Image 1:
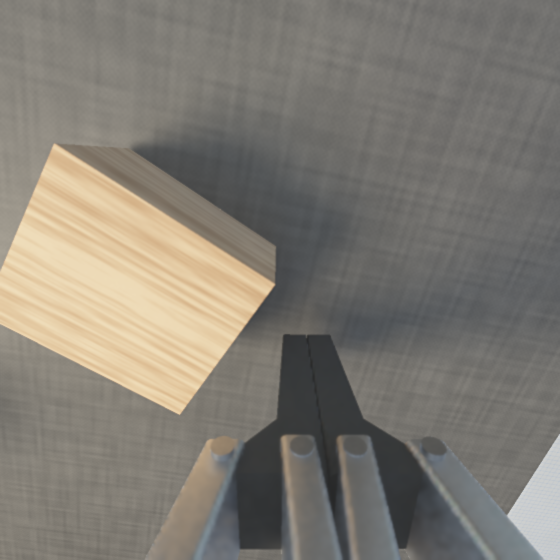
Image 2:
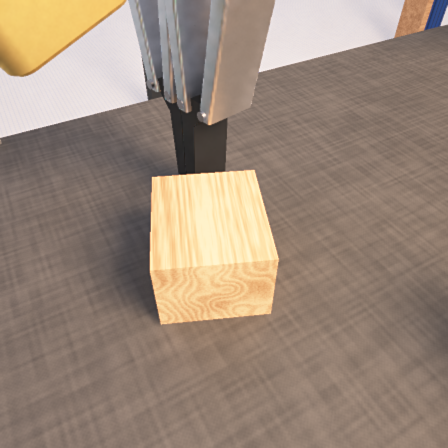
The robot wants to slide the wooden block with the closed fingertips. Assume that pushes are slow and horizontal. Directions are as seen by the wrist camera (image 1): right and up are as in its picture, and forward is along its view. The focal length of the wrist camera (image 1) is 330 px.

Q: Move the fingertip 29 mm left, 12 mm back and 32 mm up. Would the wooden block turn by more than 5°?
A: Yes.
